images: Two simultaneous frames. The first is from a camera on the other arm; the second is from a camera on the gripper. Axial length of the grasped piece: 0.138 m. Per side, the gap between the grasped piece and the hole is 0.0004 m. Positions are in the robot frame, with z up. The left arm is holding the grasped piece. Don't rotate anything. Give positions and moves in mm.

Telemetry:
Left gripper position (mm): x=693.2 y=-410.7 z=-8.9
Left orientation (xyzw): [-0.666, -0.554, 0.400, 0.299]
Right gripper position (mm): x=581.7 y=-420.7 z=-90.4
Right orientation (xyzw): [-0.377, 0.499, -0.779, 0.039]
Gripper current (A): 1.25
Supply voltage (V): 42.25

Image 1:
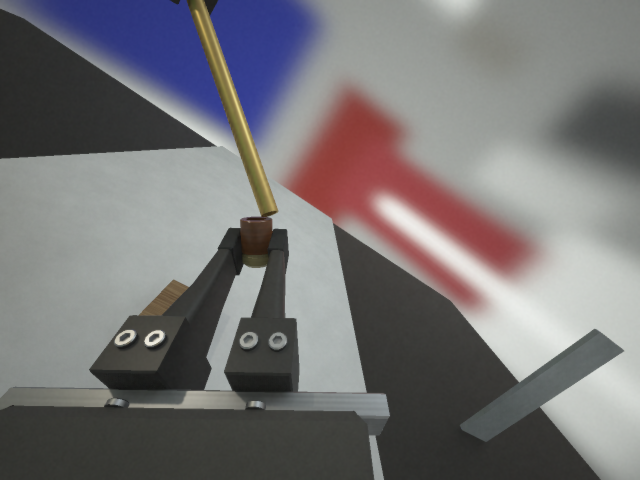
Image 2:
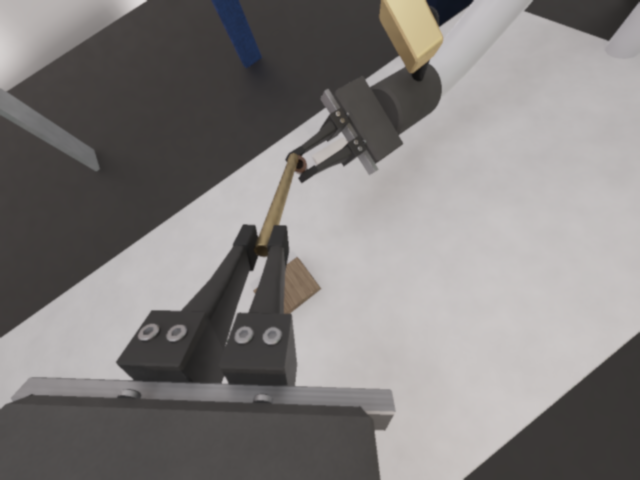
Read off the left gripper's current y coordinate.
-410.7
